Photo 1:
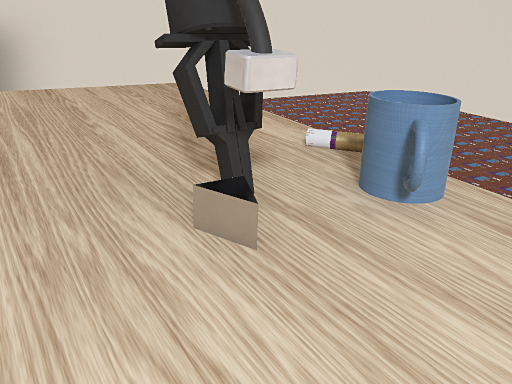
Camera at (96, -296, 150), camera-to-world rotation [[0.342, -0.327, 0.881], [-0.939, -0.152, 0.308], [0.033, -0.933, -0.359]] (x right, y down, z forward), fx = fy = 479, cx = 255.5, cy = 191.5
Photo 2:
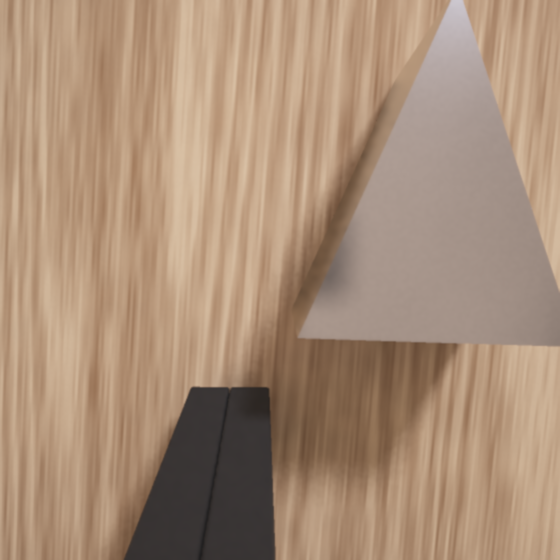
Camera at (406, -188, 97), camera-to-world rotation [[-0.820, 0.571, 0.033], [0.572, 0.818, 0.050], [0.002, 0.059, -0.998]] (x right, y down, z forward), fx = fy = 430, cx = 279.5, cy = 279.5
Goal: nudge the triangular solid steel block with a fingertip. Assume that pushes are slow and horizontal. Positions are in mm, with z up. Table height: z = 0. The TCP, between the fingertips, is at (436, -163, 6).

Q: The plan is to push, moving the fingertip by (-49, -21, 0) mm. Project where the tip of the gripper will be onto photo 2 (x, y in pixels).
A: (364, 214)

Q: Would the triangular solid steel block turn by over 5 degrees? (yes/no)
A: yes
